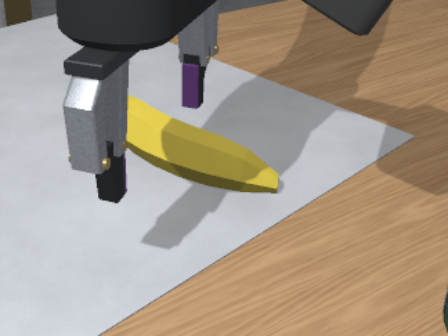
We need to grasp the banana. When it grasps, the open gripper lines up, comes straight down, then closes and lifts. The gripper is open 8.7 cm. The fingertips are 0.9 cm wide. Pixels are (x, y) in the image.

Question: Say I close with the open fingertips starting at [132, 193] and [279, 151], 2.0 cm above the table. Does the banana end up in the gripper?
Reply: No.
